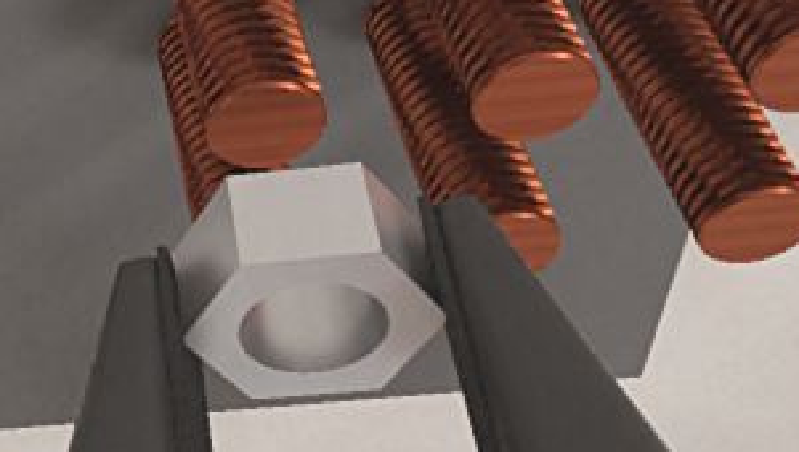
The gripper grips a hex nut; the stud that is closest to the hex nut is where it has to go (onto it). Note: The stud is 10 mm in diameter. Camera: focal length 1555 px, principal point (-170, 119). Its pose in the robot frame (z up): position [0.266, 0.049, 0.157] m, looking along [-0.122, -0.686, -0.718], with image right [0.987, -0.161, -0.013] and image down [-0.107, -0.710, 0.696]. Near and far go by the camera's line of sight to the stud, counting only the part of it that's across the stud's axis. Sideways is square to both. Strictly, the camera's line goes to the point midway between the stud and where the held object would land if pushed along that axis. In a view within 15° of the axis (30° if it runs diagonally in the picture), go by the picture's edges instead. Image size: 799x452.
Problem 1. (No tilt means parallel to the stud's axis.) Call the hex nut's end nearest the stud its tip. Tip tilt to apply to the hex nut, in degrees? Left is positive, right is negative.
+3°
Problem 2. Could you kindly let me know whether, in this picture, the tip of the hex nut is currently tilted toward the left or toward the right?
The tip is tilted toward the right.
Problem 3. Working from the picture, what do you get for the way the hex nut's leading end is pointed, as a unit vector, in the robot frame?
[0.06, 0.01, -1.00]
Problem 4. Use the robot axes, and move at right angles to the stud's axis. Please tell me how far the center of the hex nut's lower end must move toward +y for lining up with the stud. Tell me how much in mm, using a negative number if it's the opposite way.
0
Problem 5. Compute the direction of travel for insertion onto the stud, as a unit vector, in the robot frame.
[0.00, 0.00, -1.00]
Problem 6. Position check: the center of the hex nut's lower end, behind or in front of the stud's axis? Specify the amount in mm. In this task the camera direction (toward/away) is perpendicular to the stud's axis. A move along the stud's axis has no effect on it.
0 mm
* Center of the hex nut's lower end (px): (296, 238)
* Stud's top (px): (266, 128)
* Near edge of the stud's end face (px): (255, 87)
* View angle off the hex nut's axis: 50 deg
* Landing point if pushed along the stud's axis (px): (266, 128)
